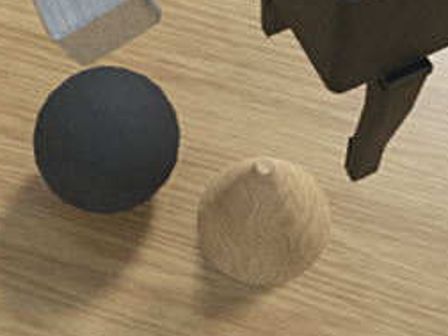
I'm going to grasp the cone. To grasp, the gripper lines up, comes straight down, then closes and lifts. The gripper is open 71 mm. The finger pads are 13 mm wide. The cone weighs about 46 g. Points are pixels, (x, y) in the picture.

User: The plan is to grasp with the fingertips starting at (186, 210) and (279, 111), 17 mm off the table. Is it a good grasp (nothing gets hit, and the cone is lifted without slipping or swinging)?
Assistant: No.
